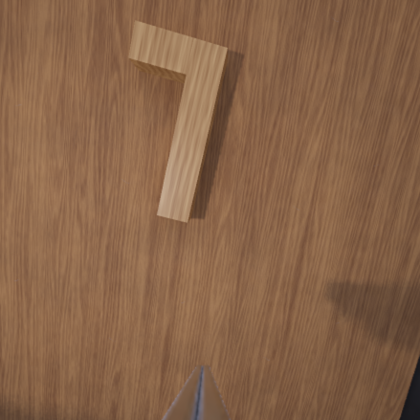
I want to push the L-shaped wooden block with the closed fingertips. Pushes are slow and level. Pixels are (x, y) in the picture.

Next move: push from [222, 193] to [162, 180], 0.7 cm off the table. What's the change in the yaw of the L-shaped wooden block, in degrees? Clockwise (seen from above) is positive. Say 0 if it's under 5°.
25

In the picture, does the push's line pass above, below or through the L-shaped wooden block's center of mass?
Below it

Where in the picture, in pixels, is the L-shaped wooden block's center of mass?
[185, 118]
